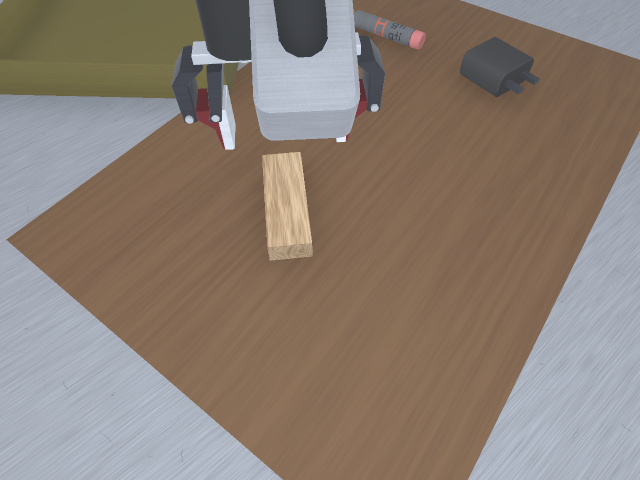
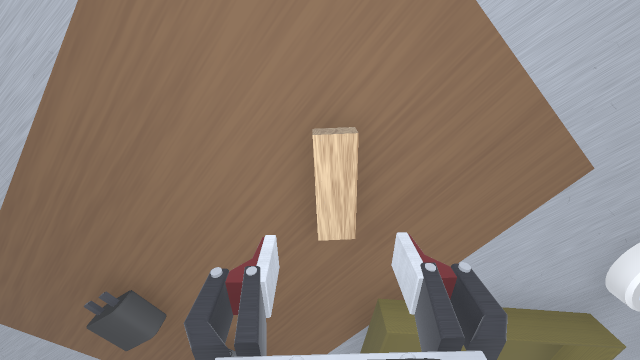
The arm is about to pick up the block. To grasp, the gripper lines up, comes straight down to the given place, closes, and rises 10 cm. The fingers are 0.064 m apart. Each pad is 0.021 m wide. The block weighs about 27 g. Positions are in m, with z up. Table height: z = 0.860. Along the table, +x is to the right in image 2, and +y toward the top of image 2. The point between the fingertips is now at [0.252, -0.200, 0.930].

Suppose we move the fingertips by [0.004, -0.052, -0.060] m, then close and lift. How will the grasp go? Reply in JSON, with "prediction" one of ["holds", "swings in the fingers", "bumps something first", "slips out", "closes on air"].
{"prediction": "closes on air"}

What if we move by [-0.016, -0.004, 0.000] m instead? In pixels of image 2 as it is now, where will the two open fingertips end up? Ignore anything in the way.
[249, 258] and [363, 255]

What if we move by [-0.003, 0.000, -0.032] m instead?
[279, 218] and [375, 216]

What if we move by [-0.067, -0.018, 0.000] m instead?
[163, 277] and [274, 274]

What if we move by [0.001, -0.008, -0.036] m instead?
[287, 224] and [378, 222]

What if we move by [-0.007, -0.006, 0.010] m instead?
[263, 274] and [385, 272]

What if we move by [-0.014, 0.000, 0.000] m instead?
[251, 252] and [367, 249]

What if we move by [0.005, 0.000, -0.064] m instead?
[295, 194] and [376, 193]
